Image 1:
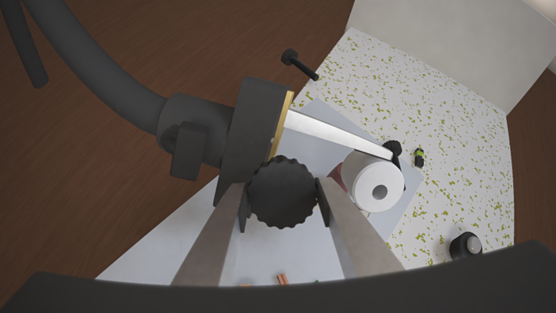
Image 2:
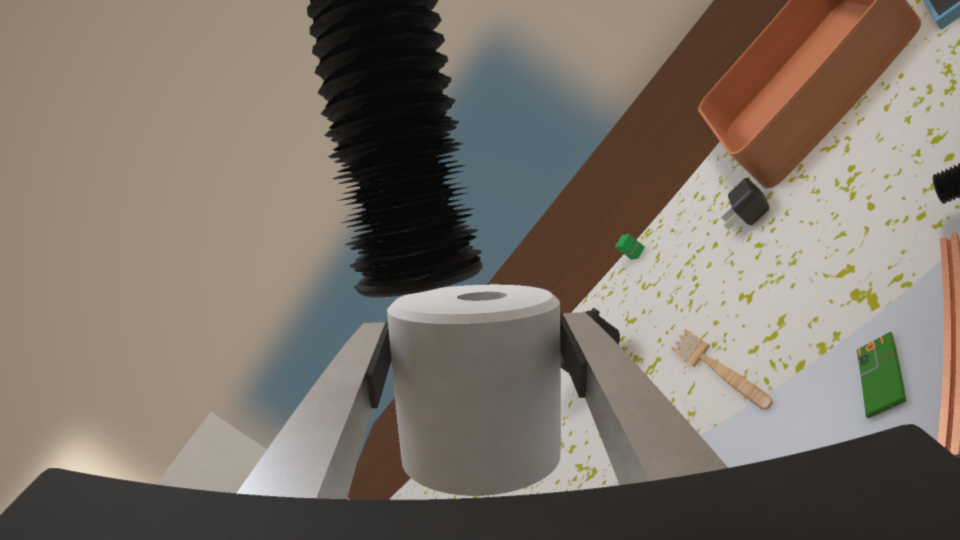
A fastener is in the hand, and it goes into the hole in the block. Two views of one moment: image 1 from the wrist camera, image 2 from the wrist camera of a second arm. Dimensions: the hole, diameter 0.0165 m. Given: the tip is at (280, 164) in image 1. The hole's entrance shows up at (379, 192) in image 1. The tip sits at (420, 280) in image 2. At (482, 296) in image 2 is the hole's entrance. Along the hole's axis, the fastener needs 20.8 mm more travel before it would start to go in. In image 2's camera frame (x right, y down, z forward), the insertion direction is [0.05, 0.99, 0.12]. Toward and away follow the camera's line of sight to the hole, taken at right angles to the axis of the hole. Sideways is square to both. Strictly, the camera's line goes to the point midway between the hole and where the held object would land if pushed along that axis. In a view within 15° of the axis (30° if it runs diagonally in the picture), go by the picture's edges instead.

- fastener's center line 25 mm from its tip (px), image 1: (280, 170)
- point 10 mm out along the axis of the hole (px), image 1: (383, 196)
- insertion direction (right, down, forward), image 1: [-0.01, -0.29, 0.96]
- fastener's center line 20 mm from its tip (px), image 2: (389, 115)
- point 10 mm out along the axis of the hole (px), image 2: (480, 265)
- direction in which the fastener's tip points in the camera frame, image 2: [0.17, 0.97, 0.17]
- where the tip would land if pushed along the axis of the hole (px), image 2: (432, 439)
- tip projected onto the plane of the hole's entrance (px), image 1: (280, 156)

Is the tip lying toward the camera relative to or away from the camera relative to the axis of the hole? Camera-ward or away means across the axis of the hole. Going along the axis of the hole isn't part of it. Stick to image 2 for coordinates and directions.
toward

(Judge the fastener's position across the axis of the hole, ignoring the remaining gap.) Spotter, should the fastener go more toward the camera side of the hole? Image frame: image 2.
No

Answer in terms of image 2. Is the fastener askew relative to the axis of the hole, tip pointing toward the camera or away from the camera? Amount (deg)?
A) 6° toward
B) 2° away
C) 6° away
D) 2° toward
B

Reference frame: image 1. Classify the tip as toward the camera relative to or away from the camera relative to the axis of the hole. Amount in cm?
8.05 cm toward
